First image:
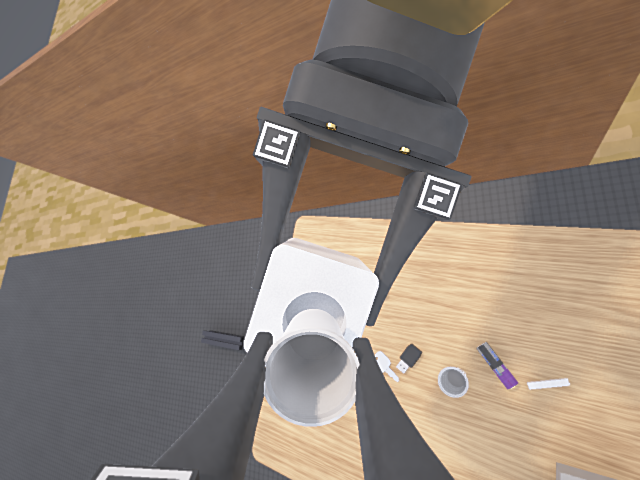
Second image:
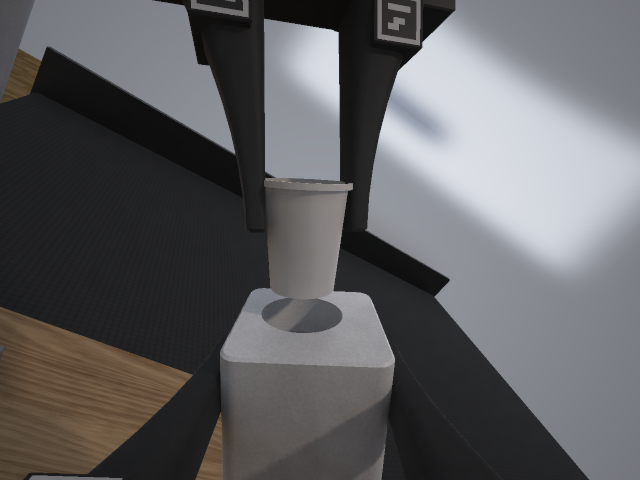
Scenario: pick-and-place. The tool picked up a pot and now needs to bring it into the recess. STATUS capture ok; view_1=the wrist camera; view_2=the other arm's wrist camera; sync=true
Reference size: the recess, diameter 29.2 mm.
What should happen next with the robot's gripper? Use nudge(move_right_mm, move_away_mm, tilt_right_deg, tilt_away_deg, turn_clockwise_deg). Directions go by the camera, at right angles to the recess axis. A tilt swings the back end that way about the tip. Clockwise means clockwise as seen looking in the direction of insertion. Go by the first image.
nudge(0.0, -2.0, 0, 0, 0)
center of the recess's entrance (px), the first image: [314, 323]
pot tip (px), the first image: [313, 335]
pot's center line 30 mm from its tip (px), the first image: [311, 366]
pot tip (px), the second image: [302, 286]
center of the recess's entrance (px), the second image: [302, 312]
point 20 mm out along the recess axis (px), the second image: [304, 259]
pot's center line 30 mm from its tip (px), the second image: [305, 203]
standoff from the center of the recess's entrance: 9.3 mm
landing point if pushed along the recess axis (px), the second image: [301, 310]
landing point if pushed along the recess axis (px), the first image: [314, 328]
